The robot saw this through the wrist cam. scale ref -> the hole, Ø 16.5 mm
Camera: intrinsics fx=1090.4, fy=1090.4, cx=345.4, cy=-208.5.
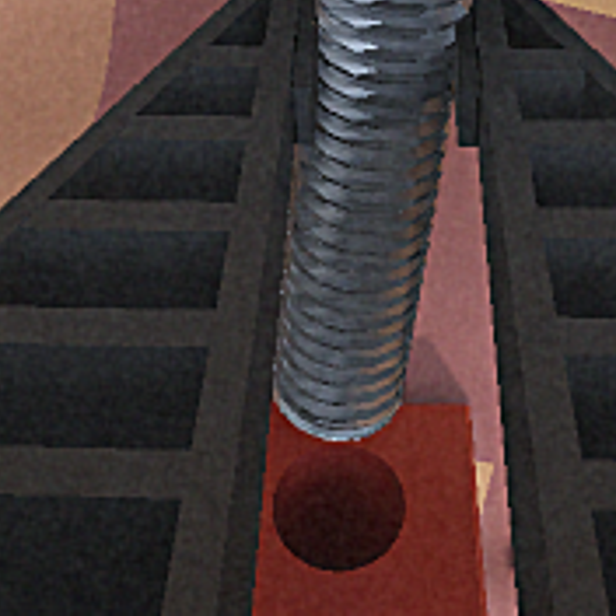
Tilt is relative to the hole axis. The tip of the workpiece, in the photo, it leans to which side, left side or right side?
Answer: left
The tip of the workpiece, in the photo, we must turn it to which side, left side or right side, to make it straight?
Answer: right
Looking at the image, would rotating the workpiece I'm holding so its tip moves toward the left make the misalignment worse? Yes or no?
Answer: Yes
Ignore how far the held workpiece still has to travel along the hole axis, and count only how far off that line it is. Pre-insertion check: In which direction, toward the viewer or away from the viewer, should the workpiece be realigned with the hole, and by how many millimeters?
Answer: Away from the viewer, 1.2 mm
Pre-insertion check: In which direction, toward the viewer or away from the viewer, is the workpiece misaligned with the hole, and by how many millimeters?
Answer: Toward the viewer, 1.2 mm
